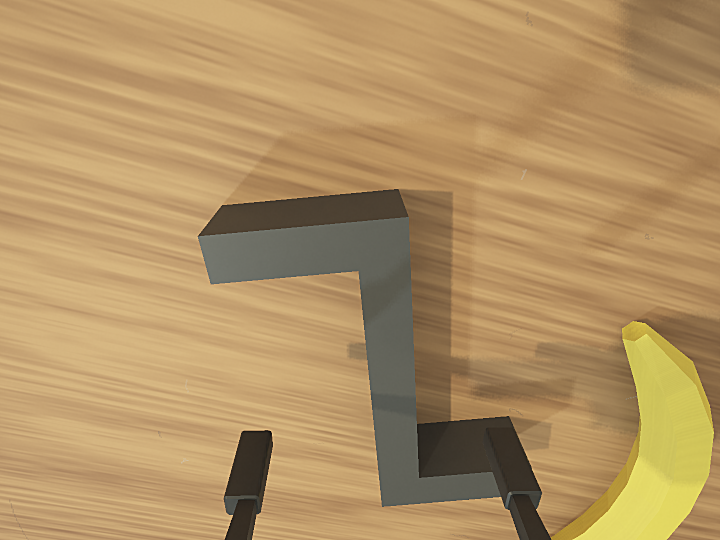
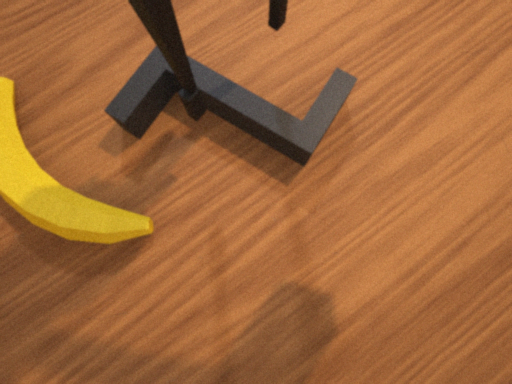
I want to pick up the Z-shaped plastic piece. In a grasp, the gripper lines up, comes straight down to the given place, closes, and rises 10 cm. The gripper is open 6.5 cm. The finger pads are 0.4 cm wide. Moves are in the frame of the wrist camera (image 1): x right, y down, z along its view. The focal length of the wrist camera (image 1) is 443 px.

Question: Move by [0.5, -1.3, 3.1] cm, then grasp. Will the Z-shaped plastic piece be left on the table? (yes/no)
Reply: no
